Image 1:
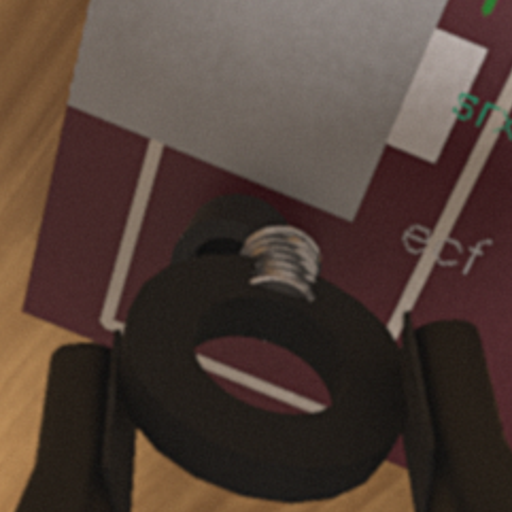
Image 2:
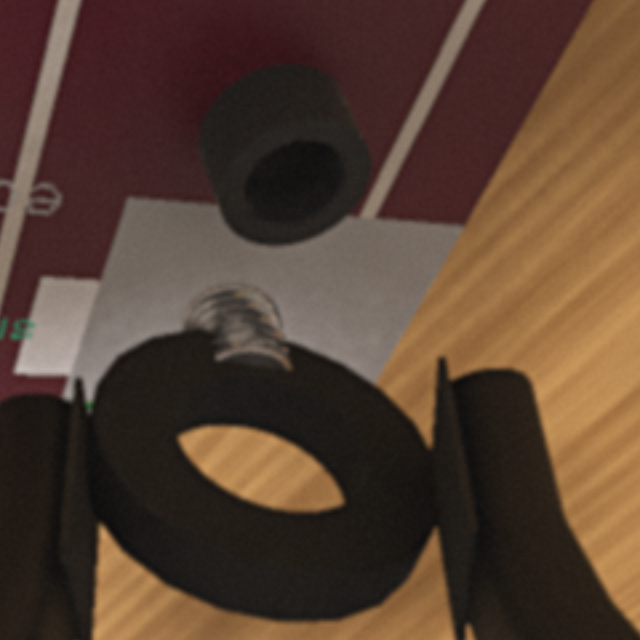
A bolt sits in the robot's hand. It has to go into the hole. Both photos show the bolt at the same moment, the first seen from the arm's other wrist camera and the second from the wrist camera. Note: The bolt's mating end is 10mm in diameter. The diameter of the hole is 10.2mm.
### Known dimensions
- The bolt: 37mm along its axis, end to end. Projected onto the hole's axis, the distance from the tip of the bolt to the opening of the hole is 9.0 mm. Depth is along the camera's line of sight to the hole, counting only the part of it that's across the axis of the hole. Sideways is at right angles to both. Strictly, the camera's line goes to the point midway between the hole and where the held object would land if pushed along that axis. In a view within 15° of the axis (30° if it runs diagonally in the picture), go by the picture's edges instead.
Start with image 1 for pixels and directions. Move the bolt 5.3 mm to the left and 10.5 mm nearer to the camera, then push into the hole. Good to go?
Not yet. That move goes the wrong way. Tilt the bolt's tail end 10 deg to the left and 6 deg nearer to the camera, pivoting on its tip. Shift the bolt 5.3 mm to the left and 10.5 mm further from the camera. Then slide it straight in.
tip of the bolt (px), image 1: [281, 258]
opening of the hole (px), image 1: [226, 274]
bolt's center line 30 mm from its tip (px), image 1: [256, 432]
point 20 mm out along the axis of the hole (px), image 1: [187, 350]
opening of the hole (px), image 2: [295, 185]
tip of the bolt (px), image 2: [229, 323]
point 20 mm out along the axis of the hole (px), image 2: [357, 332]
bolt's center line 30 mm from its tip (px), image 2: [279, 539]
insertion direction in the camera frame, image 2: [-0.24, -0.82, 0.52]
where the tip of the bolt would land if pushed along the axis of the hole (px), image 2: [206, 259]
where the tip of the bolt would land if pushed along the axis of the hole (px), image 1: [295, 226]
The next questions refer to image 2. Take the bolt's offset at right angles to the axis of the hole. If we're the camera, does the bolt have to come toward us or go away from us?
toward us
